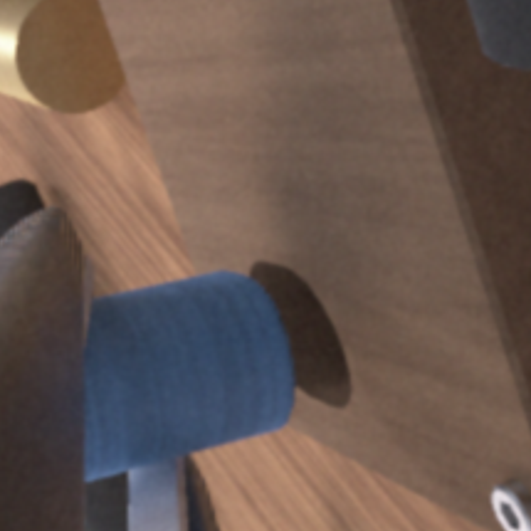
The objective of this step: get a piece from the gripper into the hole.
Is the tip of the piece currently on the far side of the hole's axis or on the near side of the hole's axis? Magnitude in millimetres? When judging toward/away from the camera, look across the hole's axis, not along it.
7.3 mm to the near side
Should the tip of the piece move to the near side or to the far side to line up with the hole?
Far side
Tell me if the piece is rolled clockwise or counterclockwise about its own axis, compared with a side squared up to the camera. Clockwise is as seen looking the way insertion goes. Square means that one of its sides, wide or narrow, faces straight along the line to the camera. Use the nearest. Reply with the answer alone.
Clockwise
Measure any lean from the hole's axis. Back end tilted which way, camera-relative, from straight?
Toward the camera.
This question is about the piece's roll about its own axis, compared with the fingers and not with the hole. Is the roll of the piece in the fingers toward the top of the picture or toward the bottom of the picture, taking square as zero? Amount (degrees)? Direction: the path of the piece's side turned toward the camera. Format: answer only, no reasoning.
1° up
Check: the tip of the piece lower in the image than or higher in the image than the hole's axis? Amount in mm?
0.7 mm higher
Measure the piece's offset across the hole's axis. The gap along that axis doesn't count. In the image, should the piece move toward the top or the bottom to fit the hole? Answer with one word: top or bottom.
bottom
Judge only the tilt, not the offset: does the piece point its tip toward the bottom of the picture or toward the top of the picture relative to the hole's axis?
Down
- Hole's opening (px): (297, 333)
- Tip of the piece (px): (252, 346)
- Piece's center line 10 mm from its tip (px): (160, 369)
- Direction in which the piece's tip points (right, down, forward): [0.93, -0.16, 0.34]
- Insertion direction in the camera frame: [0.88, -0.35, 0.31]
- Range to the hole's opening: 14.7 cm
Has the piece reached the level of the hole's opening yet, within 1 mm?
No
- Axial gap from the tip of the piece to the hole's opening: 7.6 mm
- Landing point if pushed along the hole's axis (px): (316, 316)
